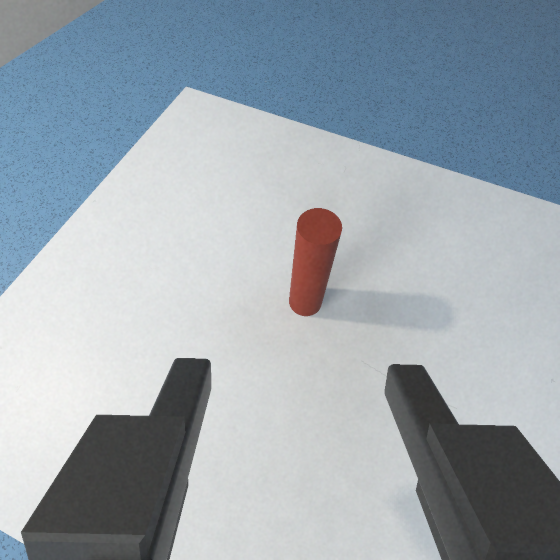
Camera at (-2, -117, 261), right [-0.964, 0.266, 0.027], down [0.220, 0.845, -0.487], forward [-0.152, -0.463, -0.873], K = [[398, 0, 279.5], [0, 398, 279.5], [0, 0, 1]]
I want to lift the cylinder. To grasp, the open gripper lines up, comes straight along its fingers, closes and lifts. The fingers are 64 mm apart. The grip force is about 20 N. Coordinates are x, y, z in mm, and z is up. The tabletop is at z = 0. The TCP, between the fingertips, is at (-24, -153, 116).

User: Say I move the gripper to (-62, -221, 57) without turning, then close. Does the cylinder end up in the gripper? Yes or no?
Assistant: No

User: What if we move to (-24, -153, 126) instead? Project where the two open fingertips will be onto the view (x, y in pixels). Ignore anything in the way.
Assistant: (208, 366) and (392, 372)

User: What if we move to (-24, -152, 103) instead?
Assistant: (216, 387) and (378, 392)
